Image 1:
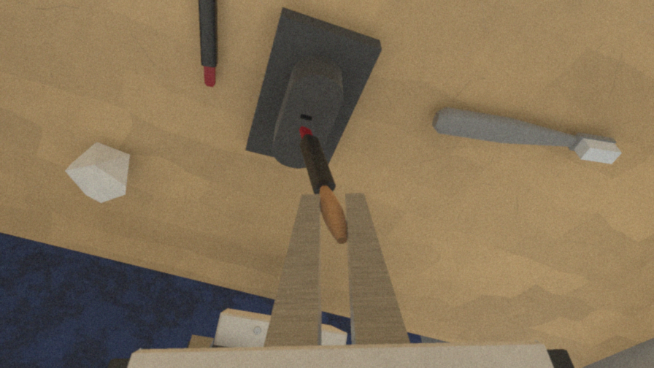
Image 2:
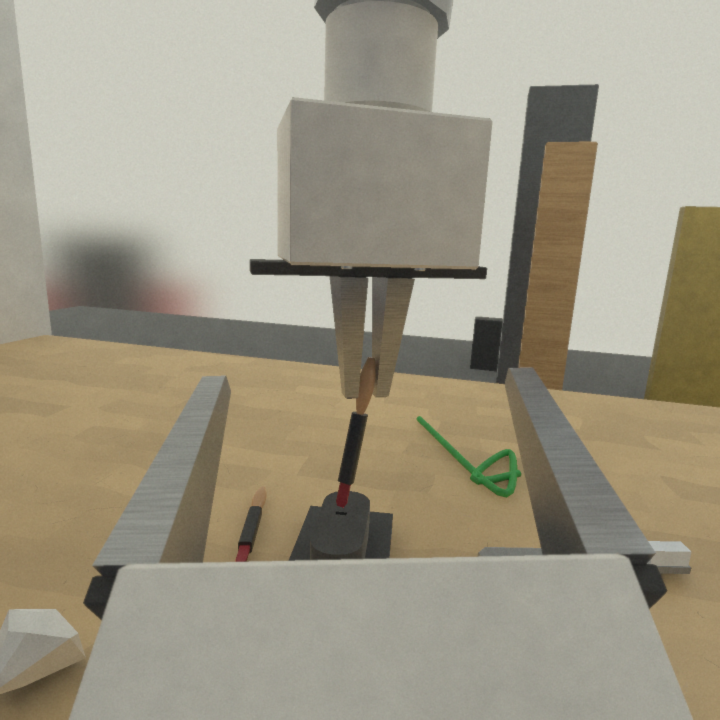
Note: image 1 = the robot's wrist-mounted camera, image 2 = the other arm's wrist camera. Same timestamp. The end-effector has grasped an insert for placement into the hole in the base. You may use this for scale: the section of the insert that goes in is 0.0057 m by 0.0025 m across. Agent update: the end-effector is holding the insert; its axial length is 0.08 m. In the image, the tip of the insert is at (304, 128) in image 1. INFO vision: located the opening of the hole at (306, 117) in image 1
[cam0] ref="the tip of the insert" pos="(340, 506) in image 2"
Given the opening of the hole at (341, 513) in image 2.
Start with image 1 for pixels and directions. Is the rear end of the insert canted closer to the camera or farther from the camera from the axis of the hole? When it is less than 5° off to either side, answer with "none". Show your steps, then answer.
Tip at (304, 128)
50 mm back along its center line: (324, 188)
If it were straight, that would be at (300, 202)
The difference has a component of 12.4 px closer to the camera
At about 1.72 px/mm, that's 12.4 / 1.72 = 7.2 mm
Its rear end leans asin(7.2 / 50) = 8° that way, so its tip points farther from the camera
Answer: closer
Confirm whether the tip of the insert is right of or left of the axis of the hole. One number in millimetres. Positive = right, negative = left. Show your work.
Tip at (304, 128), hole at (306, 117)
Gap along the axis ≈ 5.7 mm
Pushed straight in, it lands at (304, 121)
Its miss has a component of 1.3 px left
Scale that way ≈ 1.99 px/mm
Offset = 1.3 / 1.99 = 0.7 mm
Answer: -0.7
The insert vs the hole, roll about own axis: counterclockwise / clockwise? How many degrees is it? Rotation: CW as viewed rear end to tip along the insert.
clockwise, 10°
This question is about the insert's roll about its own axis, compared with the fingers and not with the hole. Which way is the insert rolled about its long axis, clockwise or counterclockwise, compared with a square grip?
clockwise
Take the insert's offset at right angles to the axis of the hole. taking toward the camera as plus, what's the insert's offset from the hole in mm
-2.5 mm
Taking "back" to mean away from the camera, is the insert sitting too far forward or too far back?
too far back
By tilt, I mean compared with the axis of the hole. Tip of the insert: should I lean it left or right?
Right.
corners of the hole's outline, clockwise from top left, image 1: (301, 113), (312, 116), (311, 121), (299, 118)
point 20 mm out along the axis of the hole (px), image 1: (305, 142)
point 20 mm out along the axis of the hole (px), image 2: (342, 479)
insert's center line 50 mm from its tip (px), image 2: (359, 413)
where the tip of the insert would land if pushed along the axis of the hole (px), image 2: (340, 516)
